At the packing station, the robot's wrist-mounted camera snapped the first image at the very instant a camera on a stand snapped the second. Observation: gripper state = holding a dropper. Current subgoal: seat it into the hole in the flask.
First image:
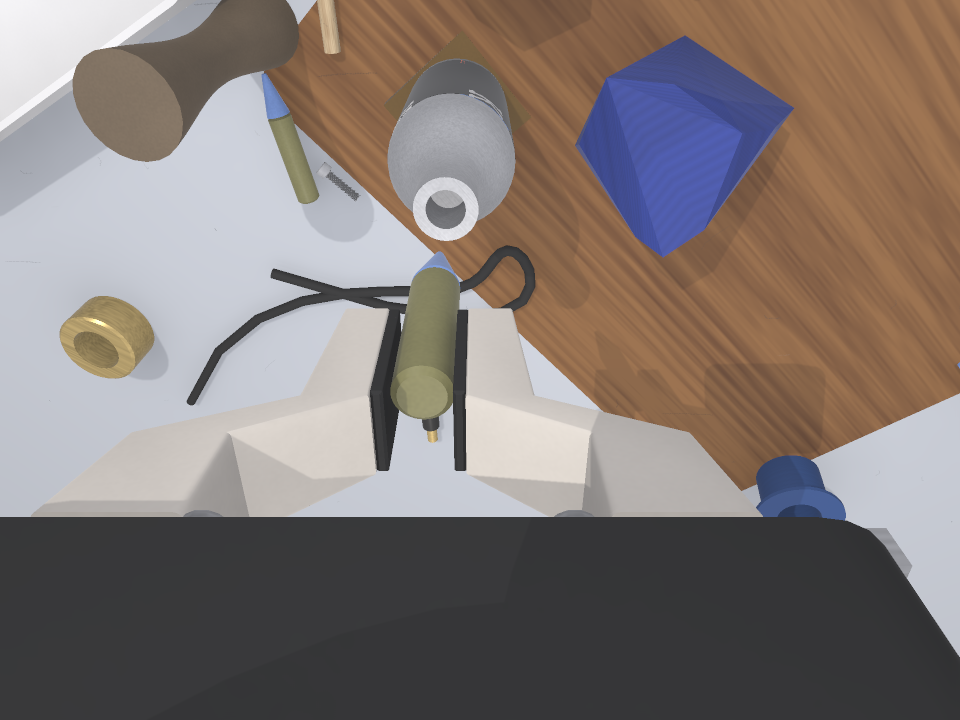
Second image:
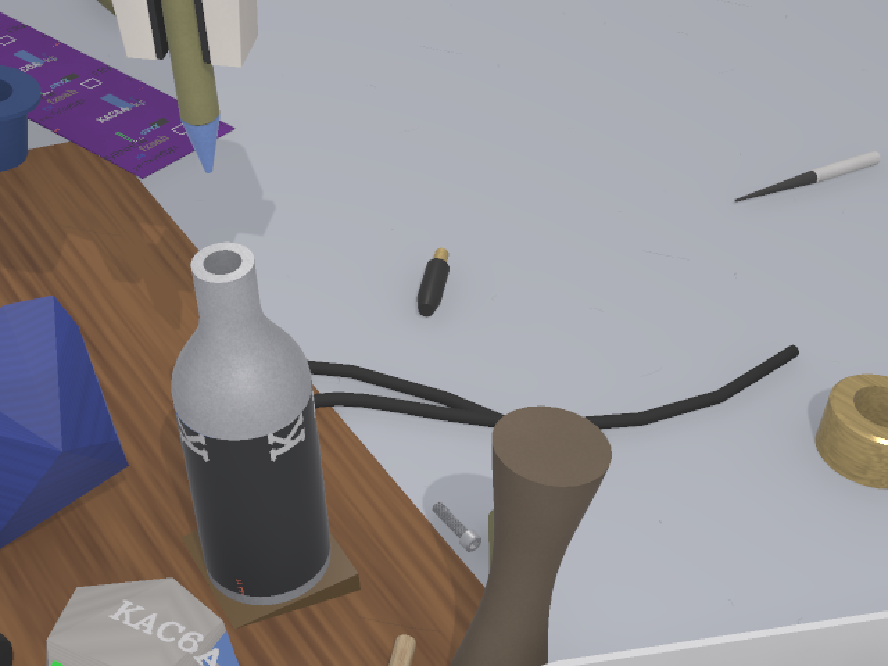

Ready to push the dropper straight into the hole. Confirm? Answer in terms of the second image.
Yes. It's lined up and straight, so slide it straight in.
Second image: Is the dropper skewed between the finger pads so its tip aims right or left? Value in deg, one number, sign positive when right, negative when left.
0.0
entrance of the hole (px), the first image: x=445, y=209
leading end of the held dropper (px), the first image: x=439, y=255
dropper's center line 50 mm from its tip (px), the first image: x=423, y=384
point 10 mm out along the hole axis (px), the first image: x=443, y=223
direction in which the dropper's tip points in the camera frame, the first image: [0.00, -0.51, 0.86]
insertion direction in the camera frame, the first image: [0.00, -0.51, 0.86]
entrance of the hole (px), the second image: x=222, y=262
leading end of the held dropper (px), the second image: x=208, y=170
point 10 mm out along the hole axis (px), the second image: x=217, y=231
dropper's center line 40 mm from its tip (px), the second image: x=186, y=30
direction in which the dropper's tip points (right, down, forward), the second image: [0.03, 0.74, 0.67]
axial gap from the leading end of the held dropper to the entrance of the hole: 29 mm
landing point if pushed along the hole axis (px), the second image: x=223, y=262
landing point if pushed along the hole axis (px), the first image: x=445, y=210
